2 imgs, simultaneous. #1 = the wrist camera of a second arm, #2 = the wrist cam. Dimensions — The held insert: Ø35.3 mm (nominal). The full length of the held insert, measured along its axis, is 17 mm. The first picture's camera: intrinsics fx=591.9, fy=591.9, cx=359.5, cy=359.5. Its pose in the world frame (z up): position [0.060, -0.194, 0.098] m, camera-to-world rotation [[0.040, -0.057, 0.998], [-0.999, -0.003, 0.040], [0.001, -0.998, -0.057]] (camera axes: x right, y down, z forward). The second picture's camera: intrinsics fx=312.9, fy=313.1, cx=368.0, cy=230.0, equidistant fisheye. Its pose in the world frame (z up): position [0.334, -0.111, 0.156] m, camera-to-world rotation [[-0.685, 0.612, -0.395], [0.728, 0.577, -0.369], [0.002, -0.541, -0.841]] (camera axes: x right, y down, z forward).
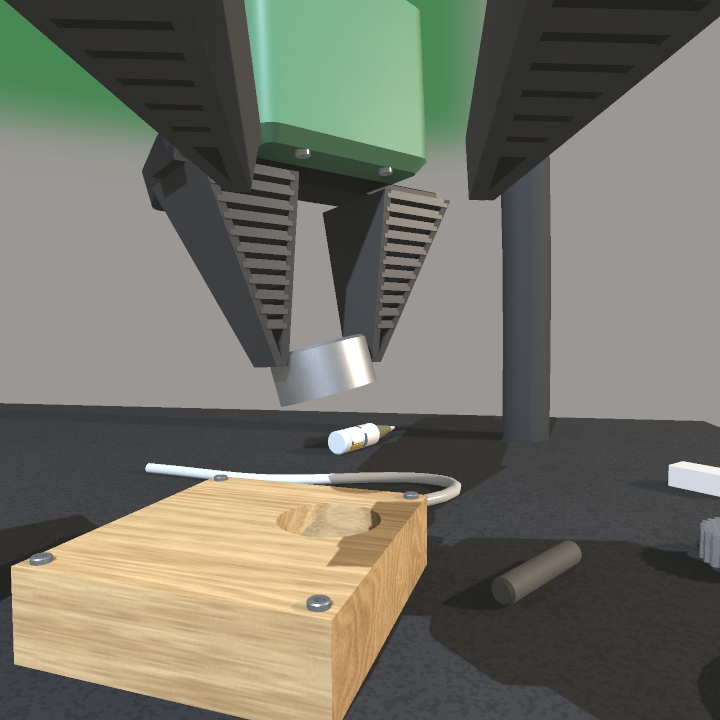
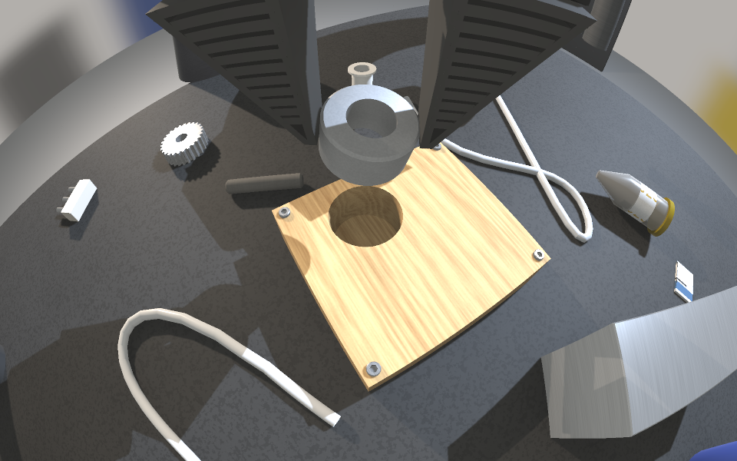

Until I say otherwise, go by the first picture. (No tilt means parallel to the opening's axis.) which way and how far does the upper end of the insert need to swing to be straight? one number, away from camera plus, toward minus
-4°

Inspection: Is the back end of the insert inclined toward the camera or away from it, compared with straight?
The back end is inclined 4° away from the camera.

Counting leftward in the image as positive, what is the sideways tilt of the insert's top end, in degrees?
15°

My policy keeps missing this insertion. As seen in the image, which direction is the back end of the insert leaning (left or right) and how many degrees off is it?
Left, 15 degrees
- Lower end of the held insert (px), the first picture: [329, 393]
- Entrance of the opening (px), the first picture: [328, 518]
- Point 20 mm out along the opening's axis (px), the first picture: [328, 464]
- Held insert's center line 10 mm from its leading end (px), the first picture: [321, 366]
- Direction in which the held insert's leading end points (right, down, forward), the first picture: [0.26, 0.96, 0.00]
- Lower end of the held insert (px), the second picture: [364, 145]
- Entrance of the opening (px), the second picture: [365, 214]
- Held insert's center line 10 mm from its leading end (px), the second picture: [368, 130]
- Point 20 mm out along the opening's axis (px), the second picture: [365, 188]
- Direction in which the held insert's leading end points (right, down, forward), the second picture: [-0.17, 0.34, 0.93]
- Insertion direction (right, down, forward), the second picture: [0.00, 0.54, 0.84]
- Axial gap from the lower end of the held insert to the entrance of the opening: 45.5 mm
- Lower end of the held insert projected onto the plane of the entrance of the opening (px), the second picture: [364, 214]
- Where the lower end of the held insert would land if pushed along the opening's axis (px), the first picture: [329, 518]
